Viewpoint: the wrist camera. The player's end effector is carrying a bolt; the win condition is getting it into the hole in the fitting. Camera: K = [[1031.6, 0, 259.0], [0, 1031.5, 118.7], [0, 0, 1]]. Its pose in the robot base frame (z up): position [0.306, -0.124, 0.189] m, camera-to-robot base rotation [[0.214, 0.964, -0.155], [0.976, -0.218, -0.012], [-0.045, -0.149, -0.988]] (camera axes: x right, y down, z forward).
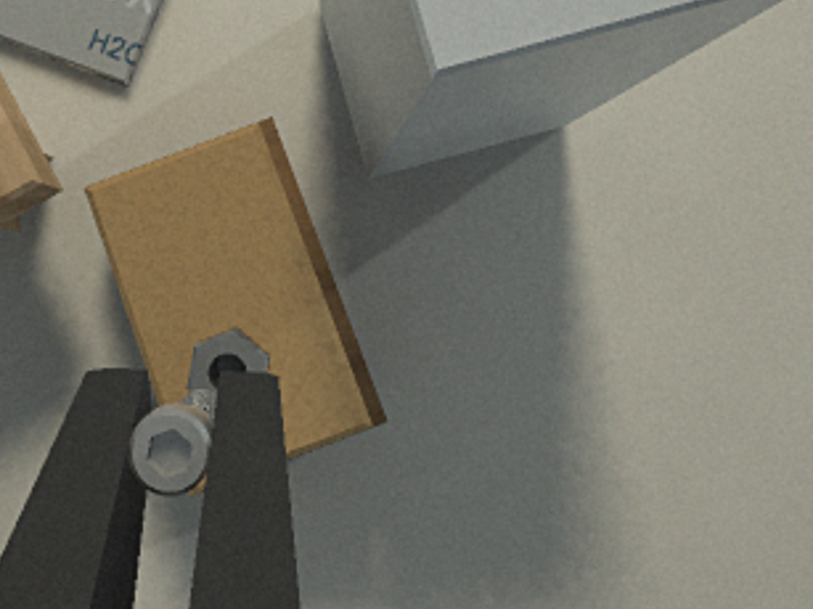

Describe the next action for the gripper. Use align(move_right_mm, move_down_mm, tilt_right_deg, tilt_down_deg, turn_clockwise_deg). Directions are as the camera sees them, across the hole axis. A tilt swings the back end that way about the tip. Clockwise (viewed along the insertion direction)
align(-0.5, 0.2, 0, 0, 0)
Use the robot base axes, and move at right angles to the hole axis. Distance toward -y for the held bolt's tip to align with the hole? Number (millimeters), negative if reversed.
+0.5
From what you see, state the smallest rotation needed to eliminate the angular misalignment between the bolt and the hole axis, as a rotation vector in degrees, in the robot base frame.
[0, 0, 0]
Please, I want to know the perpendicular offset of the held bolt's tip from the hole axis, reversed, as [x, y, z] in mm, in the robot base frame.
[0.1, -0.5, 0.0]
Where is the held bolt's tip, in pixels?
(202, 409)
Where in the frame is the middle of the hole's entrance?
(227, 373)
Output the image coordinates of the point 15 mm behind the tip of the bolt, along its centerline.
(184, 432)
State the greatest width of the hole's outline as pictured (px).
40
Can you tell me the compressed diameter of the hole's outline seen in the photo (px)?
38
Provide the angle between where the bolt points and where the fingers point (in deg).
45
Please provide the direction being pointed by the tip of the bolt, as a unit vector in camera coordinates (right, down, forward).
[0.04, 0.15, 0.99]
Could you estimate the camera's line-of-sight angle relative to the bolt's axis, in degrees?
9
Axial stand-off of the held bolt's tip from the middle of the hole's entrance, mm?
Can't tell exactly when looking along the axis: roughly 35 to 50 mm. A side view would settle it.
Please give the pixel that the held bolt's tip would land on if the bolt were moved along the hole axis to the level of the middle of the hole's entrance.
(231, 371)
